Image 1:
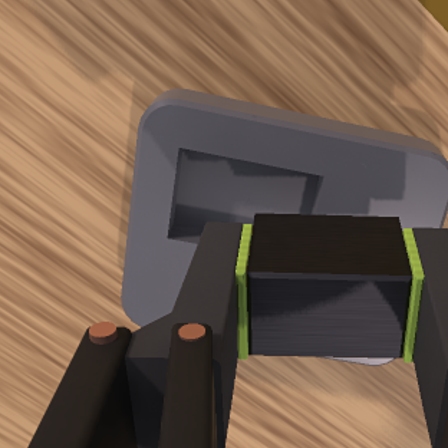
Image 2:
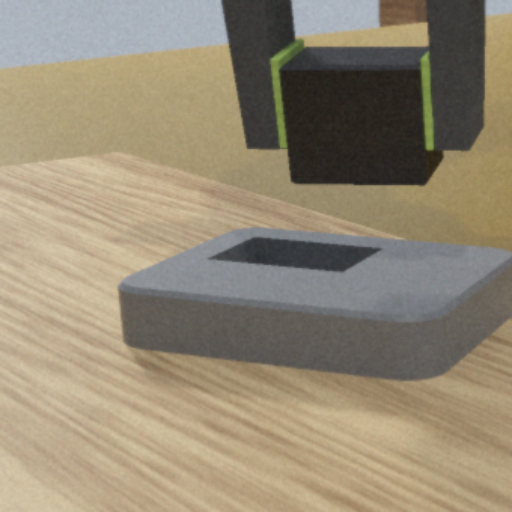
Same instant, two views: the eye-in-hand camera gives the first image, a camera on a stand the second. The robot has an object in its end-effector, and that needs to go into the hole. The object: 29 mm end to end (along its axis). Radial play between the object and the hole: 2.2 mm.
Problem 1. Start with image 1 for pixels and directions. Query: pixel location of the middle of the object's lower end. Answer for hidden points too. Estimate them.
(325, 252)
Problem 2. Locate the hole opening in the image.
(244, 207)
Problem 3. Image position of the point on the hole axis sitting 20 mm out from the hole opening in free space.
(239, 235)
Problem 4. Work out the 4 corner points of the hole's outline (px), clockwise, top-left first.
(178, 147), (324, 176), (304, 263), (167, 238)
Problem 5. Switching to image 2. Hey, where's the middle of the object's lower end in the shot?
(369, 172)
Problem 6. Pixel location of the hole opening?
(296, 253)
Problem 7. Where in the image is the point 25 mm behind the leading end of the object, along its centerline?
(361, 73)
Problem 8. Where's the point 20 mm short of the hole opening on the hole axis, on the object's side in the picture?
(292, 178)
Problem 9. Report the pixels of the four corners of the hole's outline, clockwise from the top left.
(206, 259), (254, 236), (384, 248), (342, 272)
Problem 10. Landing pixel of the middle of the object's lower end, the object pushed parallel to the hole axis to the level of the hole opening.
(371, 260)
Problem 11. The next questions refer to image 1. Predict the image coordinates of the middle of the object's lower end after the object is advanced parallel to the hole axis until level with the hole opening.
(321, 220)
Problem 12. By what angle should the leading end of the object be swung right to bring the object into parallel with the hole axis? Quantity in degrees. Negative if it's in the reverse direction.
-1
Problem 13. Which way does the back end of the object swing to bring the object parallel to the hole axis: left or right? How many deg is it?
Right, 1°
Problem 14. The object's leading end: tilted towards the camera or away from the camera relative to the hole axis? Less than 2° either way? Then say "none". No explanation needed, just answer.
Towards
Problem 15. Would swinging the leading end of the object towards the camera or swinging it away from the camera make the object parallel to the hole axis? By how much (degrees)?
Away, 6°
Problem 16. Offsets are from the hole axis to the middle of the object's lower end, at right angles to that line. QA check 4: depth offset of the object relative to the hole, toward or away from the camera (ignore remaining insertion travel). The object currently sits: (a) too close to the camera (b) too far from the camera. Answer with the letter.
b
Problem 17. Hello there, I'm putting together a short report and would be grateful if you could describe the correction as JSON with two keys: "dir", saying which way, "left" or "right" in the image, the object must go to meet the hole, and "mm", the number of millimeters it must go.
{"dir": "left", "mm": 21.3}
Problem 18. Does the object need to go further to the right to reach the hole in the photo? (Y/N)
N
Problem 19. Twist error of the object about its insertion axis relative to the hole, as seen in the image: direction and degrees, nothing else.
counterclockwise 10°
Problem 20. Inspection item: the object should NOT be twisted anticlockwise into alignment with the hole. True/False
True
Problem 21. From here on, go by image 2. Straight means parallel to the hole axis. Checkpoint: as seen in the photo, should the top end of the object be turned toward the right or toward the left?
right
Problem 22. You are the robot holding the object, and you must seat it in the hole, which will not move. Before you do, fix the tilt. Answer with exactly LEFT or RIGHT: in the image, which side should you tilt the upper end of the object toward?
RIGHT
